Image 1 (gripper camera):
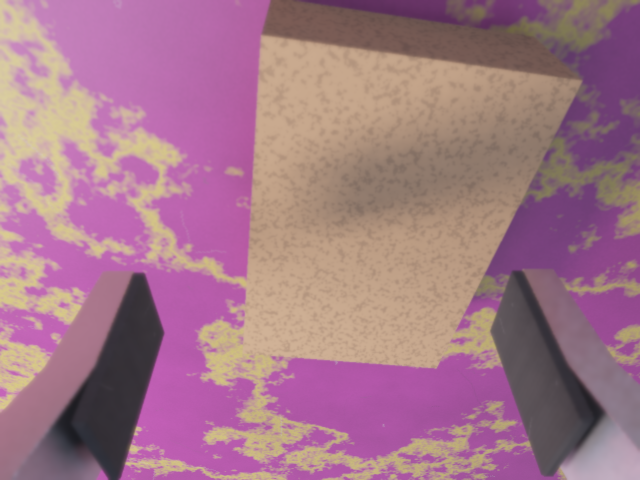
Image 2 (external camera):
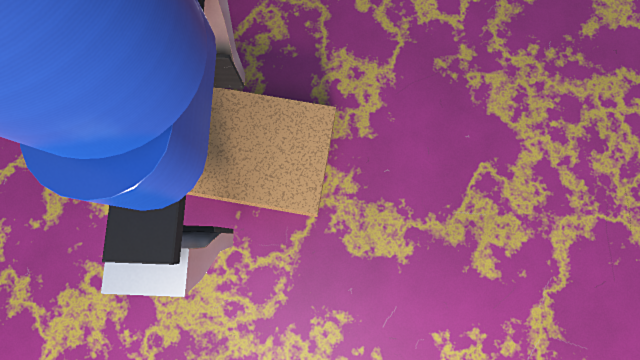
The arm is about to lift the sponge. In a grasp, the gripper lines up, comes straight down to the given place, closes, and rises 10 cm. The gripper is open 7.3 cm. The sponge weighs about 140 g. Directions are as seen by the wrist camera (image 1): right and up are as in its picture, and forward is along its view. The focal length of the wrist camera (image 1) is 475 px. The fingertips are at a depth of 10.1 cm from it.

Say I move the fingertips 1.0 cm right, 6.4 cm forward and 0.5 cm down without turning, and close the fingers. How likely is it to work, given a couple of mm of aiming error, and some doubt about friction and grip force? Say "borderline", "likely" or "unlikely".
borderline

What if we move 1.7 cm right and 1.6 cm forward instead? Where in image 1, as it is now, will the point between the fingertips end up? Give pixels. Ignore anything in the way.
[395, 293]

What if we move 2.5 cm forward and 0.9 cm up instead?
[326, 254]

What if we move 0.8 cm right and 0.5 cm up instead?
[368, 278]

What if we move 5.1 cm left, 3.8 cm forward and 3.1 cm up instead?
[149, 180]

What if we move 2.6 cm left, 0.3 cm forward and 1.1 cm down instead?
[208, 352]

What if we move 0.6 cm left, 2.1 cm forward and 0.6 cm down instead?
[304, 316]
